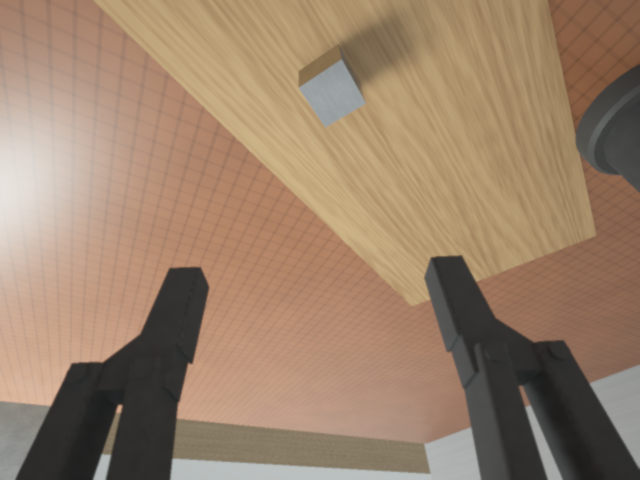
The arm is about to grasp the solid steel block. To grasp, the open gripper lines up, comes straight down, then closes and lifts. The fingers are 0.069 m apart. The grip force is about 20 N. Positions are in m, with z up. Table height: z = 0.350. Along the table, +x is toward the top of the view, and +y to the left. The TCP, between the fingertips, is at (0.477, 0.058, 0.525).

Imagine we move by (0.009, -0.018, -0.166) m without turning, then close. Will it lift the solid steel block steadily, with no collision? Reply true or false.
false

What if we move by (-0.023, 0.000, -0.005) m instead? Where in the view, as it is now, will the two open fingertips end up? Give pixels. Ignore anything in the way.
(223, 304) and (409, 296)

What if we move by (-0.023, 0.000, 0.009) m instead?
(217, 337) and (418, 328)
